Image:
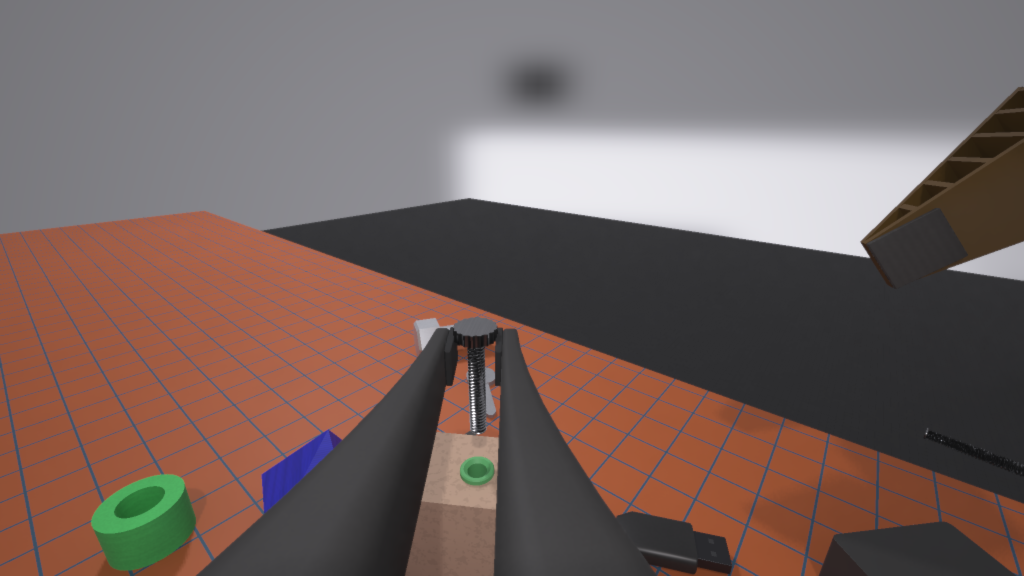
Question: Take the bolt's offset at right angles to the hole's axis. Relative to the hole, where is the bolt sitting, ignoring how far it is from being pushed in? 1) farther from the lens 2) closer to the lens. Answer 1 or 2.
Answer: 1
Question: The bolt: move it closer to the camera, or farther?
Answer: Closer
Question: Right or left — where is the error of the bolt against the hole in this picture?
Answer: Right
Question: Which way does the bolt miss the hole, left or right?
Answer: right
